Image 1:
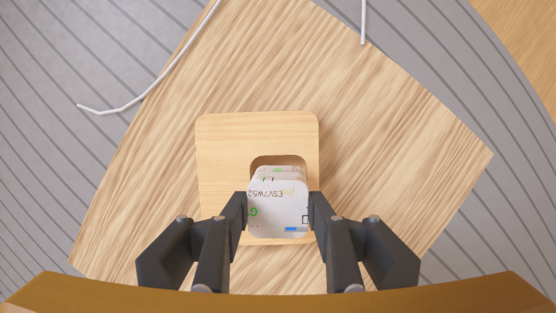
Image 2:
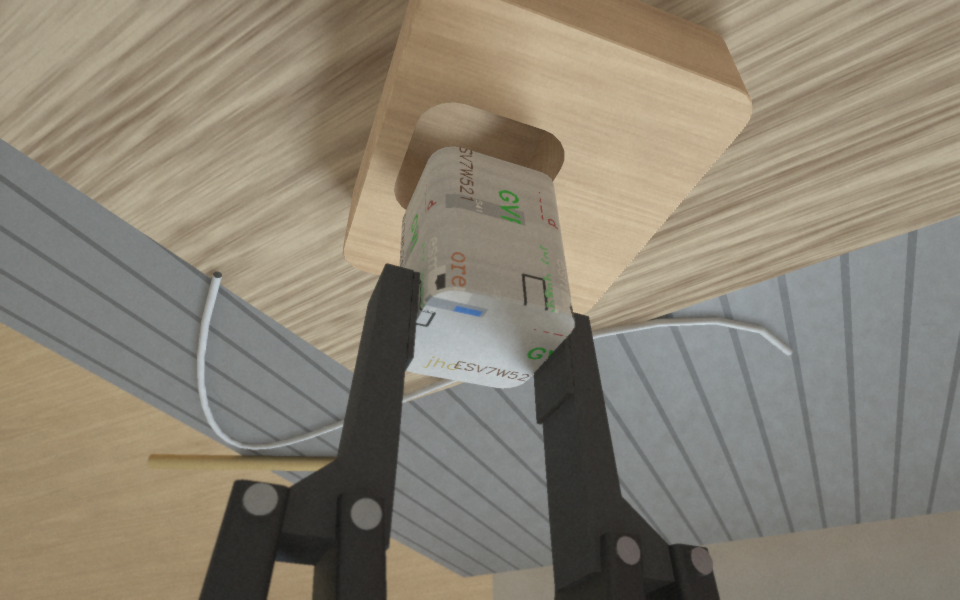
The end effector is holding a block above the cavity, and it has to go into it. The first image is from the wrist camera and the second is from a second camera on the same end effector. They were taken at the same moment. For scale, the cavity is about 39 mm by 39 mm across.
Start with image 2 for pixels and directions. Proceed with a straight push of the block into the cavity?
Yes. It's lined up and straight, so push it straight in.
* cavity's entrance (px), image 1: (278, 183)
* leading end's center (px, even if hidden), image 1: (279, 189)
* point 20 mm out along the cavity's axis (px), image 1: (279, 191)
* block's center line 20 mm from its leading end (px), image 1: (278, 198)
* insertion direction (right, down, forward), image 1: [0.00, -0.16, 0.99]
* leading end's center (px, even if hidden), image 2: (476, 205)
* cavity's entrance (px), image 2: (477, 176)
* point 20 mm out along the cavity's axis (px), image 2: (476, 230)
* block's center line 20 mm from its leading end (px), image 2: (478, 266)
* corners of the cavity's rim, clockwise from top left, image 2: (427, 92), (578, 140), (515, 242), (386, 207)
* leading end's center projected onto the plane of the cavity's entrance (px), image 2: (476, 172)
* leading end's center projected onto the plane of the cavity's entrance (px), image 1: (279, 184)
